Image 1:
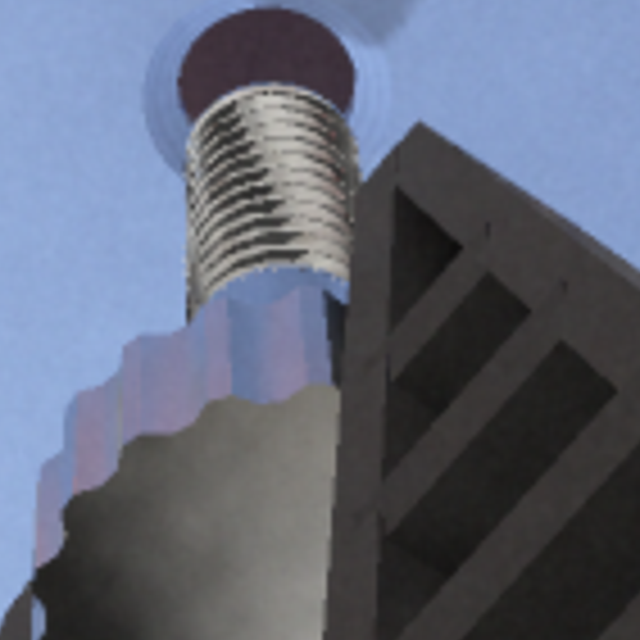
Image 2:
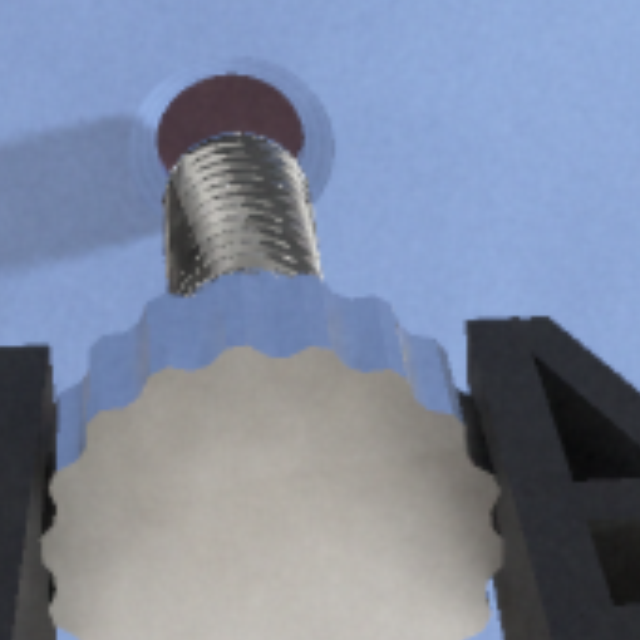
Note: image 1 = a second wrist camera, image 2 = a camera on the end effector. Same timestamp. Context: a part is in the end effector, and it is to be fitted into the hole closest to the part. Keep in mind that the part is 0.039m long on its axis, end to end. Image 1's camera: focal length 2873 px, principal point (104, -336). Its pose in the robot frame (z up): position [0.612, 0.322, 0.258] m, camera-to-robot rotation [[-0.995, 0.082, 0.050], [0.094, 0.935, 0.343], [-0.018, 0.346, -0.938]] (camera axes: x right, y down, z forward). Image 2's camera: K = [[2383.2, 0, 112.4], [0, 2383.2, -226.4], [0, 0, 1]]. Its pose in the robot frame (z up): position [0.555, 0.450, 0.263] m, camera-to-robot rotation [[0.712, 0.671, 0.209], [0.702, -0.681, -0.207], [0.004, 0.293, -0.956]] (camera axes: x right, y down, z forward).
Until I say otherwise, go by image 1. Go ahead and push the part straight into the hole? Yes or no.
Yes. It's lined up and straight, so slide it straight in.

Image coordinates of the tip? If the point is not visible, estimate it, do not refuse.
(271, 157)

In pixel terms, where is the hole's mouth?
(268, 99)

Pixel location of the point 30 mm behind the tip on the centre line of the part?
(298, 488)

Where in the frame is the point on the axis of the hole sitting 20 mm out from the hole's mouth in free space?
(281, 290)

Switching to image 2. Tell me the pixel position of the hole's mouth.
(230, 151)

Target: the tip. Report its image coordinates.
(236, 196)

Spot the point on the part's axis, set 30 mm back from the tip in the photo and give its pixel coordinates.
(261, 447)

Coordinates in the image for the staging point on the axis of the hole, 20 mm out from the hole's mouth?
(247, 295)

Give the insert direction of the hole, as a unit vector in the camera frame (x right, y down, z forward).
[0.00, -0.29, 0.96]

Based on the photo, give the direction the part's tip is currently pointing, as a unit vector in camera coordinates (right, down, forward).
[0.00, -0.29, 0.96]

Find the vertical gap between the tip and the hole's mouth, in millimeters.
6.6 mm

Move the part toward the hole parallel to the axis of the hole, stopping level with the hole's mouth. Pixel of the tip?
(231, 152)

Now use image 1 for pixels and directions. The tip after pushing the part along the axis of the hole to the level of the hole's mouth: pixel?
(267, 98)
